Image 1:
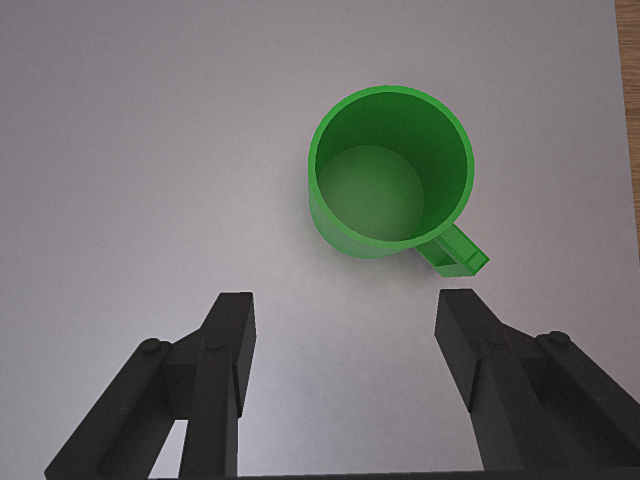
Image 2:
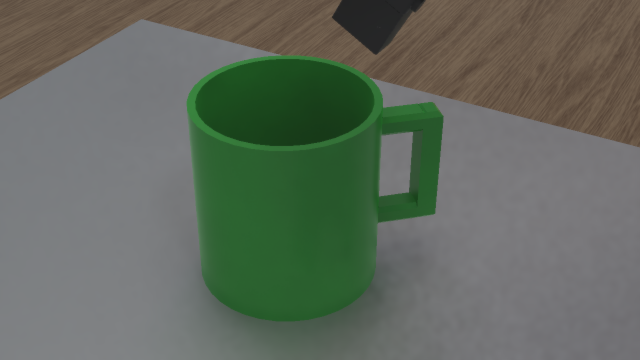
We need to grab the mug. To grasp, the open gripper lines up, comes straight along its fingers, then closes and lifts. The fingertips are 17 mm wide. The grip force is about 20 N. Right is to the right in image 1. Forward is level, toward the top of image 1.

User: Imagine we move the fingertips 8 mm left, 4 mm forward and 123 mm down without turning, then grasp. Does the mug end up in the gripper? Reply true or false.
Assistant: false

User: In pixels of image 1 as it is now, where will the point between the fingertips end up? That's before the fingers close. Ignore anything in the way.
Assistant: (316, 293)

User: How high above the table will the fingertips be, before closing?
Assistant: 32 mm

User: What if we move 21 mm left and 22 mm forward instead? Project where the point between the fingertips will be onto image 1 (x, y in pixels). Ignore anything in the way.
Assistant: (278, 242)

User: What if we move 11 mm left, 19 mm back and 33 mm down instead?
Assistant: (310, 360)

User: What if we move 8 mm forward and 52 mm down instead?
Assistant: (336, 287)

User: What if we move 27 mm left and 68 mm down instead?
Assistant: (275, 304)
